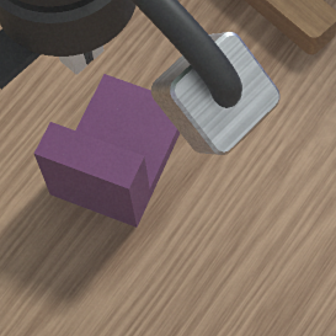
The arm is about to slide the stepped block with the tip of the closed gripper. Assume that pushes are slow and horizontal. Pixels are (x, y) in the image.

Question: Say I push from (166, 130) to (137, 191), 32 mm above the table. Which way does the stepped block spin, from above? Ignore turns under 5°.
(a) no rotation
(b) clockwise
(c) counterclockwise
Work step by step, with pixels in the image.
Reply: In the image, it goes mostly down.
The center of mass is at (107, 159). Projected to the push's height, it's at (106, 153).
The push's line passes right of the center of mass.
Pushing down, right of the center of mass, turns it clockwise.
Answer: b
